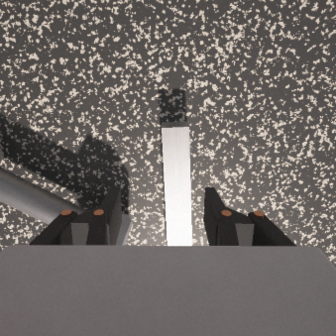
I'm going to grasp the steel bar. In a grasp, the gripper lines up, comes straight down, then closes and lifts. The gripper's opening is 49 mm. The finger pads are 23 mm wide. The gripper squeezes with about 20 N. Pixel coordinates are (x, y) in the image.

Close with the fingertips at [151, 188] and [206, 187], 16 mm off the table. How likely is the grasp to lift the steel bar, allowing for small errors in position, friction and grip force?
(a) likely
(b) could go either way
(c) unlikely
b
